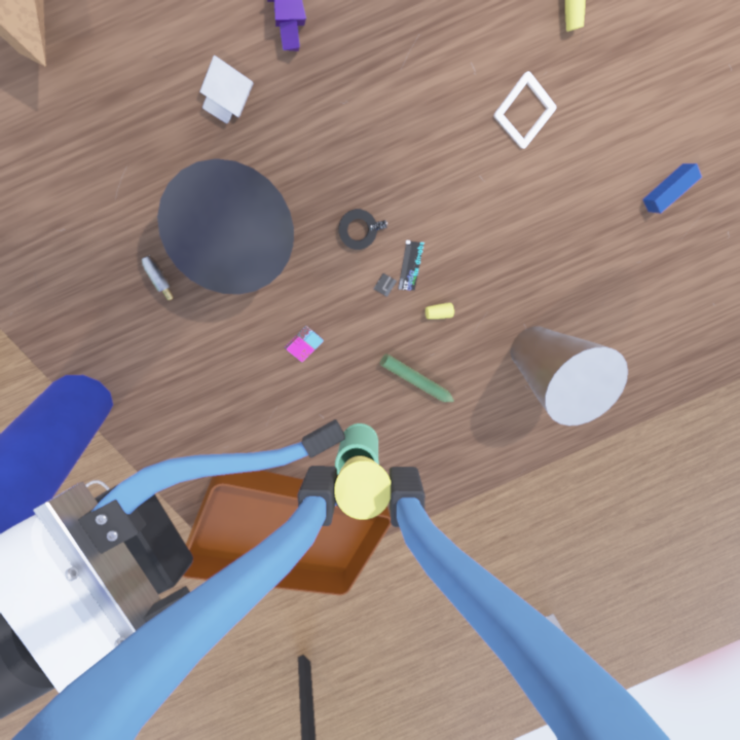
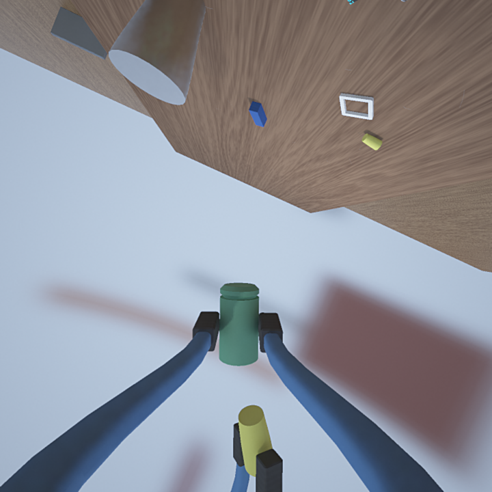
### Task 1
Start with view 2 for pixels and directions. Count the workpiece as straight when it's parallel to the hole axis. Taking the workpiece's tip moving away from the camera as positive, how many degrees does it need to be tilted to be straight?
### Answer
11°
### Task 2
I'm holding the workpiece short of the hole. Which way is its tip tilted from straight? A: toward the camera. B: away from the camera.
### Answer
A
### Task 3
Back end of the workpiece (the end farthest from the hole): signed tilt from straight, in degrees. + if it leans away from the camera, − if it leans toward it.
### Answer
11°
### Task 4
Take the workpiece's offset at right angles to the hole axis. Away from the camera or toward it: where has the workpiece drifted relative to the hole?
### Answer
Away from it
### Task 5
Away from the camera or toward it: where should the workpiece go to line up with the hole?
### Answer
Toward it
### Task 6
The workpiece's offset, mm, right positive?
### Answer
6.0 mm
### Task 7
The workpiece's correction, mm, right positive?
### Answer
-6.0 mm
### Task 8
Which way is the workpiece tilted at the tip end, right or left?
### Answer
Left
